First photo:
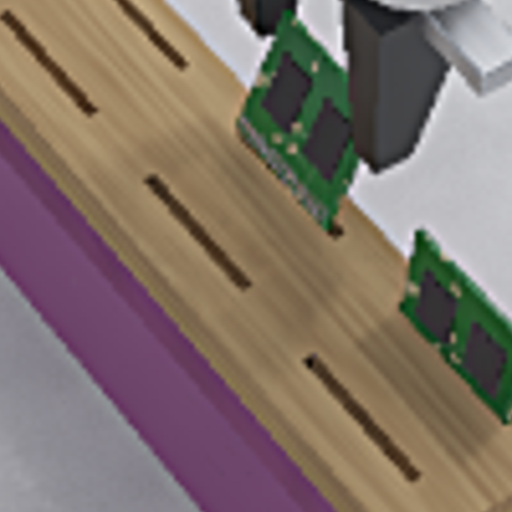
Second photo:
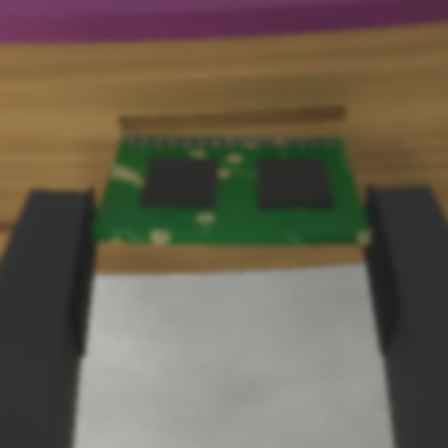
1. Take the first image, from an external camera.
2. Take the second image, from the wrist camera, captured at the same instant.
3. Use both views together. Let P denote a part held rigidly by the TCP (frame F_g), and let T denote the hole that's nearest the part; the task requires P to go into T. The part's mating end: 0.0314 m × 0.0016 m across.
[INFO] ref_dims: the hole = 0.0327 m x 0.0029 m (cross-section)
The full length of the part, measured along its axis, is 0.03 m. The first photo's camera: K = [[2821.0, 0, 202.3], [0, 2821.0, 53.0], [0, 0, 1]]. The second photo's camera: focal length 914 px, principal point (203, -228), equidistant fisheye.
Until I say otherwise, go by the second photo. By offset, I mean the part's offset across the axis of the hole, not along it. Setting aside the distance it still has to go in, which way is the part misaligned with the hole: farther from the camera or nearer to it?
Farther

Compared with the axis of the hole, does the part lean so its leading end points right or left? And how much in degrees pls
Right, 1°

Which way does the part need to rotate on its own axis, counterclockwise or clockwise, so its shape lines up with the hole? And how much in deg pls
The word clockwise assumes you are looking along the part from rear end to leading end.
Counterclockwise, 3°

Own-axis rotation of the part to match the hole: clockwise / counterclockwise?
Counterclockwise

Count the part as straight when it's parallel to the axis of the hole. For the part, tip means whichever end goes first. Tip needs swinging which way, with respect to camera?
Toward the camera.
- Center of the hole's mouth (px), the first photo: (289, 182)
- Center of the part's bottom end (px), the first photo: (281, 177)
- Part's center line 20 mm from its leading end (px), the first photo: (316, 101)
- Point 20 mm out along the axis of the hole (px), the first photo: (298, 116)
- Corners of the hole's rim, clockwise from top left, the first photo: (234, 131), (246, 125), (346, 233), (334, 240)
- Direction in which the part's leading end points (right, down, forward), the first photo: [-0.32, 0.76, 0.57]
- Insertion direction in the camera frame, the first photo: [-0.07, 0.66, 0.75]
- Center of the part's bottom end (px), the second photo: (231, 142)
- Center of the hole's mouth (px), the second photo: (232, 120)
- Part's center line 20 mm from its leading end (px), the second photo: (231, 202)
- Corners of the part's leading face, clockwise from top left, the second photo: (122, 134), (341, 136), (341, 146), (122, 144)
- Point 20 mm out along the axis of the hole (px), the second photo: (235, 217)
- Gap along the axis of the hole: 3 mm
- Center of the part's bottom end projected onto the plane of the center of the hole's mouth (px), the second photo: (231, 130)
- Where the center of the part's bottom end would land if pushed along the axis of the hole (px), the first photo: (280, 185)

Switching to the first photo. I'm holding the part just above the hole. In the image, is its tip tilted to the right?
No

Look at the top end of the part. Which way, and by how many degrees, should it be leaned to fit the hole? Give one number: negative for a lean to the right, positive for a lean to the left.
+13°
